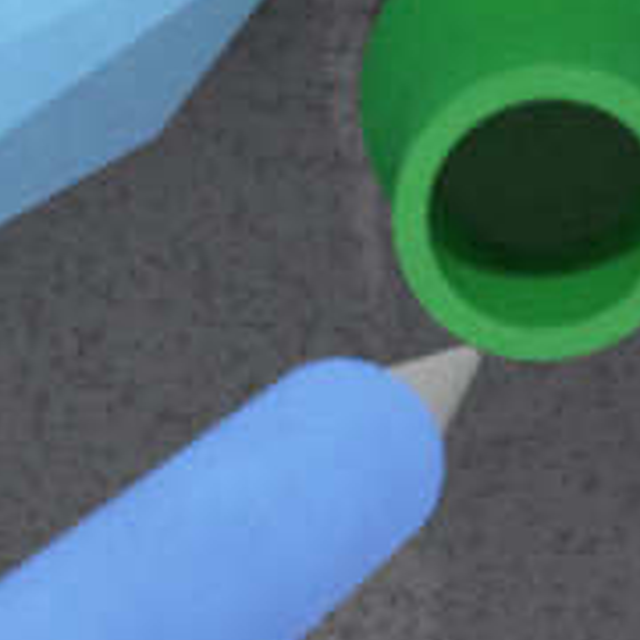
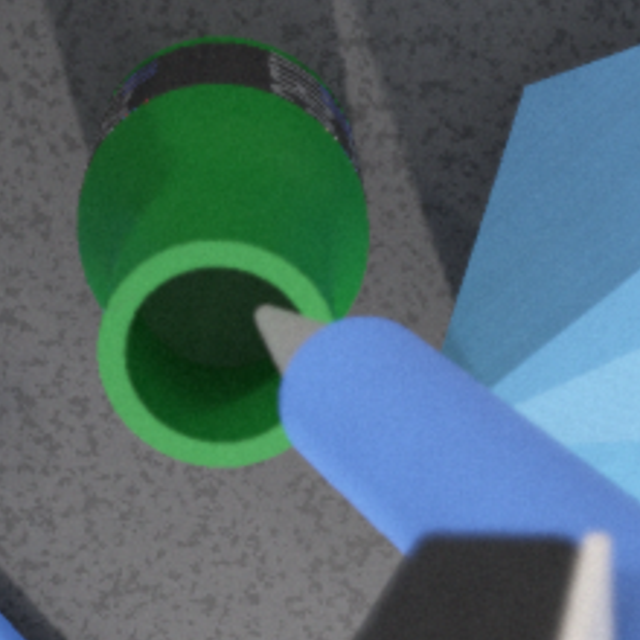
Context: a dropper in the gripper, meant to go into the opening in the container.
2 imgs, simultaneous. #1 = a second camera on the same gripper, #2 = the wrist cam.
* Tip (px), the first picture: (467, 358)
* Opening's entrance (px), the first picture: (545, 215)
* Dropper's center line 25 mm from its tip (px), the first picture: (335, 465)
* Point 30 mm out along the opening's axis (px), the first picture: (548, 334)
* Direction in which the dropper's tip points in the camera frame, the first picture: [0.49, -0.36, 0.80]
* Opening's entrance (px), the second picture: (219, 356)
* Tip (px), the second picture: (265, 316)
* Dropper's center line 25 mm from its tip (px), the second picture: (368, 402)
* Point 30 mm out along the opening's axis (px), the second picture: (214, 475)
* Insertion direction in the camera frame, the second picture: [-0.20, -0.39, 0.90]
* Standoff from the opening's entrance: 12.2 mm
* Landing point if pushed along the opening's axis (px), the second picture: (264, 275)
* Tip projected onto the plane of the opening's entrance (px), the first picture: (470, 310)
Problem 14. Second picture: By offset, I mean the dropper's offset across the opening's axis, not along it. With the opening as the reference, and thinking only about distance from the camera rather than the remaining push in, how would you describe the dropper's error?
Closer to the camera than the target
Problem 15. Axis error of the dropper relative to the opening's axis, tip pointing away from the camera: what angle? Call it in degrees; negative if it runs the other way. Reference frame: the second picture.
2
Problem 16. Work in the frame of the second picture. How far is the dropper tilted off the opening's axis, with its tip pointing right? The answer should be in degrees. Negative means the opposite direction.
-17
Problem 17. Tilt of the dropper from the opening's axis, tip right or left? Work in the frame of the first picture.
Right
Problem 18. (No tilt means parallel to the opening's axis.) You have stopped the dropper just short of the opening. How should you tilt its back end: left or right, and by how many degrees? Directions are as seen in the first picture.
Right, 17°
